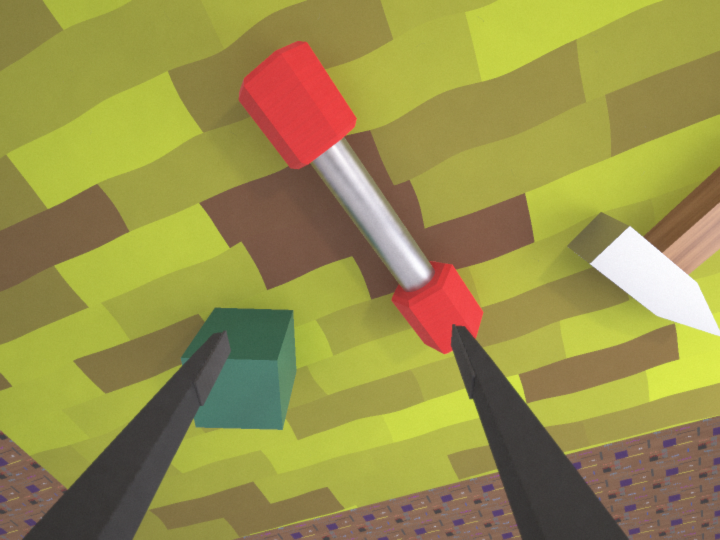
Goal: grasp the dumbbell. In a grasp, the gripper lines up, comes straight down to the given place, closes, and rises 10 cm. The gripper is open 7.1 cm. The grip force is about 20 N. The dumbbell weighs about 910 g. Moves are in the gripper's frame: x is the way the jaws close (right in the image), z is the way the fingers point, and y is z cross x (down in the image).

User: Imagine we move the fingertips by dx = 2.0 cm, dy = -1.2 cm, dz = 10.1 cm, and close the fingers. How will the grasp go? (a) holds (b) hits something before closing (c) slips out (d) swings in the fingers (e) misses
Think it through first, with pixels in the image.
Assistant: Open fingertips: [320, 210] and [450, 206]
Their height above the table: 3.9 cm
Way in: clear.
Between the pads: nothing. They close 0.7 cm short of it.
Answer: e

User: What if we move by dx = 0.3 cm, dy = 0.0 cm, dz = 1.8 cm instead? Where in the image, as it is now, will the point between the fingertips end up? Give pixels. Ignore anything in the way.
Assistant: [350, 307]

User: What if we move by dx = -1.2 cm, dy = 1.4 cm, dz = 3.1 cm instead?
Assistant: [316, 321]

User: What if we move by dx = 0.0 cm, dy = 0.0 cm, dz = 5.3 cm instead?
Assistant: [345, 267]

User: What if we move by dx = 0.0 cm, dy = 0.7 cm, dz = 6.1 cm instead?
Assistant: [347, 273]
